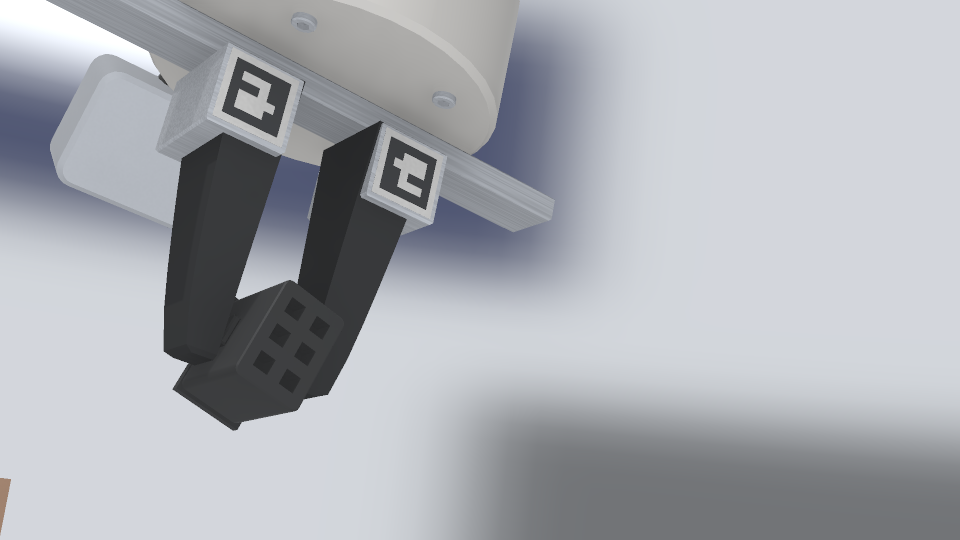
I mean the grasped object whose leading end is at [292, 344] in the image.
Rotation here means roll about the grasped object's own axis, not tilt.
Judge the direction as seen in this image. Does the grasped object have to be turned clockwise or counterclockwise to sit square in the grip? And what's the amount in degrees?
Counterclockwise, 16 deg
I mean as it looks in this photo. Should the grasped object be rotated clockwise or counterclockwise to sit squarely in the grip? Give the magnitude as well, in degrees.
Counterclockwise, 16 deg
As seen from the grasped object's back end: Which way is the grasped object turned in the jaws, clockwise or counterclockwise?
Counterclockwise
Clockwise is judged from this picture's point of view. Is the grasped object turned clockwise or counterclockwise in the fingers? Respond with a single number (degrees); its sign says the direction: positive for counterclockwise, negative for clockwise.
-16
